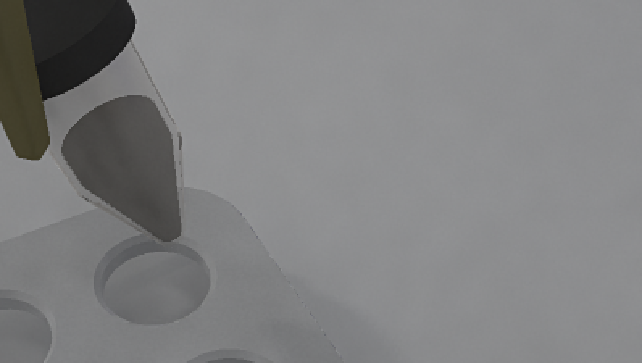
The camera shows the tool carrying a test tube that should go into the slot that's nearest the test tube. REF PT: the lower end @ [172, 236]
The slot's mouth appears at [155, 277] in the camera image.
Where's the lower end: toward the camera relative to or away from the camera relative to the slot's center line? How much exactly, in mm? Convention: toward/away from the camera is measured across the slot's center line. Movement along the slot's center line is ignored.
toward, 2.9 mm

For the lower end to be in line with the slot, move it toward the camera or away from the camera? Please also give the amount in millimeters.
away, 2.9 mm

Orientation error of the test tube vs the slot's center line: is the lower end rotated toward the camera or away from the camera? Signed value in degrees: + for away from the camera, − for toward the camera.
-8.4

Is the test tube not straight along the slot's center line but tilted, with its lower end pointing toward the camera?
yes

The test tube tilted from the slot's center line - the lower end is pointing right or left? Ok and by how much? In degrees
right, 18.7°
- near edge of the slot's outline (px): [161, 320]
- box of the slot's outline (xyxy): [99, 236, 210, 321]
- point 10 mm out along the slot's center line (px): [150, 249]
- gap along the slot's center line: 16.4 mm
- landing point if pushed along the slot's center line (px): [178, 283]
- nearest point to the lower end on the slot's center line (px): [147, 229]
